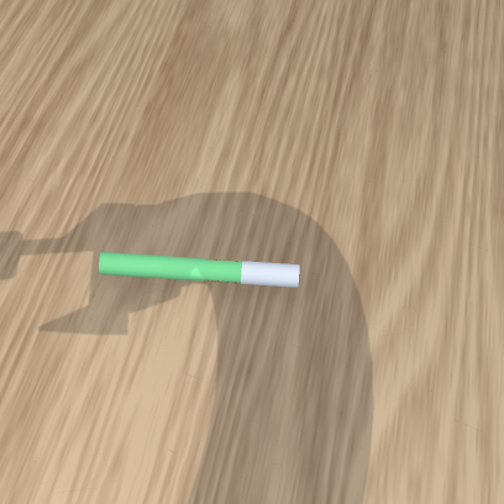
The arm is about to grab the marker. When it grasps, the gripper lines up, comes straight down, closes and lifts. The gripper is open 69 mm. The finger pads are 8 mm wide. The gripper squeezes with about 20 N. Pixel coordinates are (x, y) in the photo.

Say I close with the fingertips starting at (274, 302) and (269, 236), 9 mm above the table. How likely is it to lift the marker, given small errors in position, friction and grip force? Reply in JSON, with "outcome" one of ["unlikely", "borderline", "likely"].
{"outcome": "borderline"}
